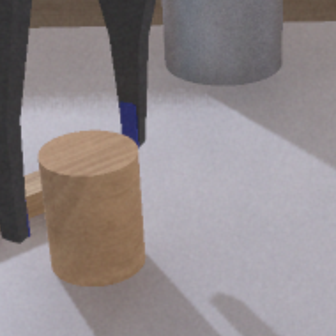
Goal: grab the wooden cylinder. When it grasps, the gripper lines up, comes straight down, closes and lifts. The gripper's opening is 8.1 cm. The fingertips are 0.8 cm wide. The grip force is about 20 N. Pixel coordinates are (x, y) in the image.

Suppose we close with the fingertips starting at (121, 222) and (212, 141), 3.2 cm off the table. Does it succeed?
No
